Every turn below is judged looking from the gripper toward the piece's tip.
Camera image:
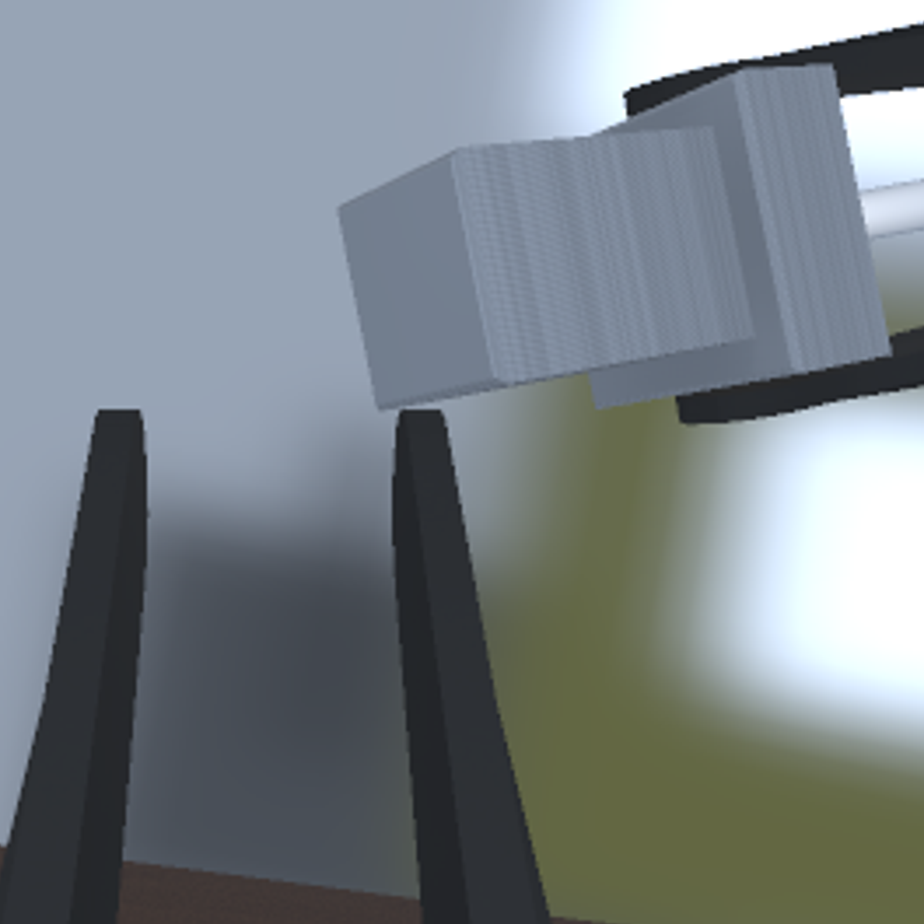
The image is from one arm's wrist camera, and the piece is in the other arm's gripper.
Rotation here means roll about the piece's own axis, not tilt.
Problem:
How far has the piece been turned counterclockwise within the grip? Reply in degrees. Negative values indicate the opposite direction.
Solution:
-5

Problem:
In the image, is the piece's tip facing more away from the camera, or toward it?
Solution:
toward

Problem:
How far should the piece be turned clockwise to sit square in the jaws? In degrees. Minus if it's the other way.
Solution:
-5
